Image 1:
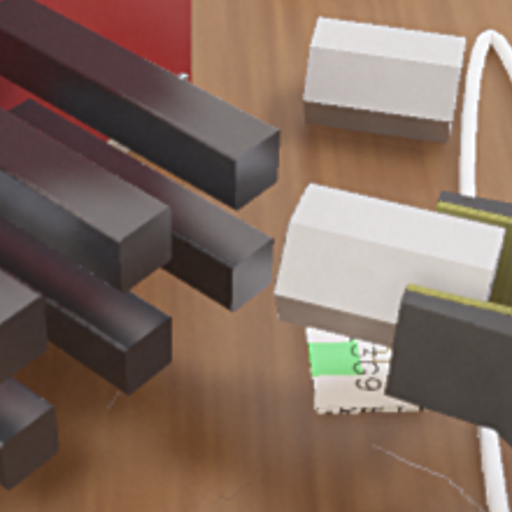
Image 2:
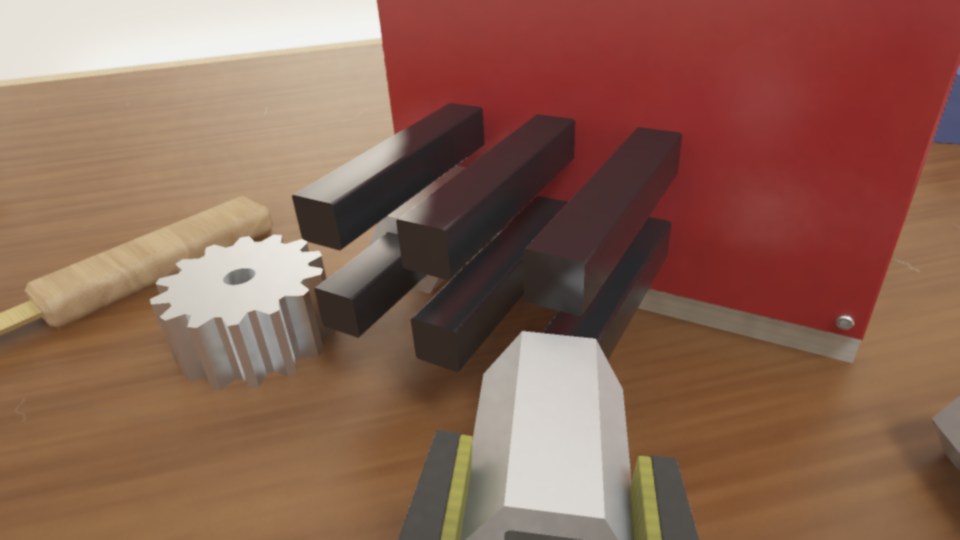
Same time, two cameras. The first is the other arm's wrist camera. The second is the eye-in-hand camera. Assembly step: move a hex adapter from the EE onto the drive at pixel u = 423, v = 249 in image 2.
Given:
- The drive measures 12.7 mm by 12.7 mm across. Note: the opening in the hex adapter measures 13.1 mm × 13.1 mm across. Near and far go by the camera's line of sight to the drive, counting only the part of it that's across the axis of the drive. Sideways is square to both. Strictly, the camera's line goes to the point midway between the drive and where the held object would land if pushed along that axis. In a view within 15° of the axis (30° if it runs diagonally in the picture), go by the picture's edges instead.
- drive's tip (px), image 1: (146, 250)
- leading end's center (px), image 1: (293, 252)
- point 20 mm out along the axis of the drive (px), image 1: (233, 304)
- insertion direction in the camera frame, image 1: [-0.77, -0.48, 0.42]
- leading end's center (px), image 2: (552, 380)
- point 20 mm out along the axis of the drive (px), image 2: (365, 299)
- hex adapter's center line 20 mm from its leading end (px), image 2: (549, 460)
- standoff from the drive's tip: 7.2 mm
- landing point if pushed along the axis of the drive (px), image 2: (566, 358)
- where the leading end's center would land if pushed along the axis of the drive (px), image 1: (265, 236)
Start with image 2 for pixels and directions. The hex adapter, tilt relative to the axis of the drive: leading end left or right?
left
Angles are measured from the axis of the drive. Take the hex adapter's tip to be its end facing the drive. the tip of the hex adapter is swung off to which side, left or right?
left
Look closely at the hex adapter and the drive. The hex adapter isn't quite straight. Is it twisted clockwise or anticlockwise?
clockwise
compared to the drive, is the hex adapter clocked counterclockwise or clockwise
clockwise
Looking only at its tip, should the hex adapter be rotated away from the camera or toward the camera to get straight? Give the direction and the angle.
Toward the camera, 13°
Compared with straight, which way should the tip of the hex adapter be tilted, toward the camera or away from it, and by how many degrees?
Toward the camera, 13°
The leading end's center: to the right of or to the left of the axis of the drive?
right
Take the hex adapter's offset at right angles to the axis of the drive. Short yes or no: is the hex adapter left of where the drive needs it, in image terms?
No
